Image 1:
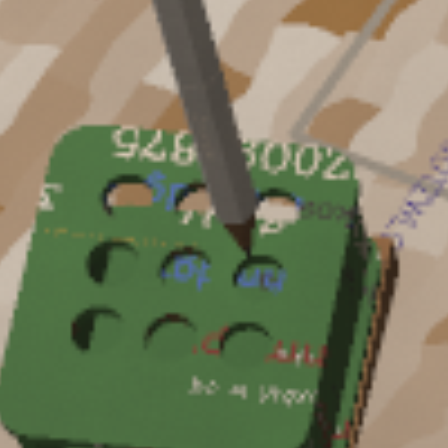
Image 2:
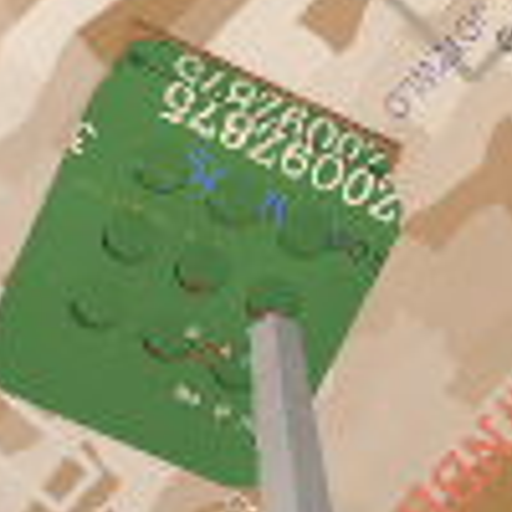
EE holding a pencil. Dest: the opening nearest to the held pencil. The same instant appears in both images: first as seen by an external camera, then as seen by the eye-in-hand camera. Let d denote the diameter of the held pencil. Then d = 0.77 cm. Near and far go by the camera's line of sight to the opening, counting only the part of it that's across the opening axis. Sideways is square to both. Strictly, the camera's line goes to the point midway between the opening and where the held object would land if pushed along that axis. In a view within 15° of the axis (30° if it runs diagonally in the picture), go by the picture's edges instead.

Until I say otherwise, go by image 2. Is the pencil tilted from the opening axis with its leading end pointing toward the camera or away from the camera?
Away
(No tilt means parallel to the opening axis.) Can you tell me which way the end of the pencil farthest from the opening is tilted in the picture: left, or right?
Right
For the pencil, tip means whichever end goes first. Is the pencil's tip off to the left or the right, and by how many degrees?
The left, 2°
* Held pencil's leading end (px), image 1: [248, 254]
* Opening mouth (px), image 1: [258, 278]
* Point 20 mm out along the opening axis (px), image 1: [238, 220]
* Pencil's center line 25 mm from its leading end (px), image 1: [225, 170]
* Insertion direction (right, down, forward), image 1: [0.04, 0.42, 0.91]
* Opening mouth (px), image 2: [272, 301]
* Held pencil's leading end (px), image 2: [270, 310]
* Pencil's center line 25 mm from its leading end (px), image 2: [277, 360]
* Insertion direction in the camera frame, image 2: [-0.04, -0.26, 0.96]
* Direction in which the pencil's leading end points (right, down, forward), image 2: [-0.07, -0.20, 0.98]
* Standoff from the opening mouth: 7 mm
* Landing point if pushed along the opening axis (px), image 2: [270, 296]
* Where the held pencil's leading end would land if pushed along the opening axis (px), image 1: [255, 274]
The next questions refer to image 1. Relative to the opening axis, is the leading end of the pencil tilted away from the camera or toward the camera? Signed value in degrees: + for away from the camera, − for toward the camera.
-3
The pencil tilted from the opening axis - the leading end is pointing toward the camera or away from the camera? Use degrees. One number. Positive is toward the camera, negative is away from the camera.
3
